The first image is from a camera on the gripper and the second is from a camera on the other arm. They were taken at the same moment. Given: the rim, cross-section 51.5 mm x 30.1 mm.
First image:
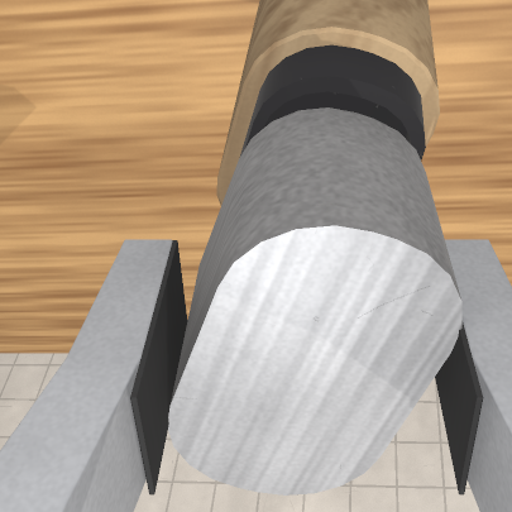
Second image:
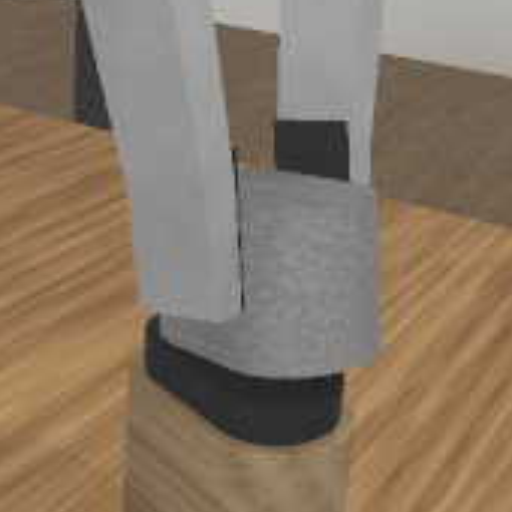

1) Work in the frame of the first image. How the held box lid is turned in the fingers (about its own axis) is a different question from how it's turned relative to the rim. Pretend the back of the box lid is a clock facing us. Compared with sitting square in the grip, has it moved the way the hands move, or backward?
It has moved the way the hands move, 21°.
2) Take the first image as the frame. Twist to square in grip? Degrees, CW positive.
-21°
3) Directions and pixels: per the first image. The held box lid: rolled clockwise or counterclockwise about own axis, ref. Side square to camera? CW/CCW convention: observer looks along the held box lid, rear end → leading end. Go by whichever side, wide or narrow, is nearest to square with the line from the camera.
clockwise
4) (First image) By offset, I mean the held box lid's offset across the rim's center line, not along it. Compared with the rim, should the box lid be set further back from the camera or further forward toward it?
Further forward
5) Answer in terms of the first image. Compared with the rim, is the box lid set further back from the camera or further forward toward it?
Further back
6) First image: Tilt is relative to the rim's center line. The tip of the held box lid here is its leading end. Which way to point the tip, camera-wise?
Toward the camera.
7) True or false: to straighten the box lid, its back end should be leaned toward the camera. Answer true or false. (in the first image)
false
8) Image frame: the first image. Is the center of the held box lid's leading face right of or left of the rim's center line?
left
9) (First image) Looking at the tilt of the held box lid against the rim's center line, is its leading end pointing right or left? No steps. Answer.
left
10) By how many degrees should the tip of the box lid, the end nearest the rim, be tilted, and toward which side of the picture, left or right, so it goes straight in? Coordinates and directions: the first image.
3° to the right
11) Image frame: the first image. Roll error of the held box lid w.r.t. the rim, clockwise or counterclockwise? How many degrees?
4 deg clockwise
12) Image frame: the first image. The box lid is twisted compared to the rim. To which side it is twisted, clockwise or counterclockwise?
Clockwise
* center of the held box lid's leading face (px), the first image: [306, 240]
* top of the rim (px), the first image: [317, 191]
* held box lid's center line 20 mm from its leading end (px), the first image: [306, 315]
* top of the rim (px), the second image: [242, 350]
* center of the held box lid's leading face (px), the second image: [266, 339]
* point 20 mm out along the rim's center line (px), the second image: [248, 267]
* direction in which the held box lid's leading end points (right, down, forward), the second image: [0.05, 0.99, 0.14]
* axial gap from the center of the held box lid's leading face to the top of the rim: 5.8 mm
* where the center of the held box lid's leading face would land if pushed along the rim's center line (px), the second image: [264, 363]
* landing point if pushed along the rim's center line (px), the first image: [308, 218]
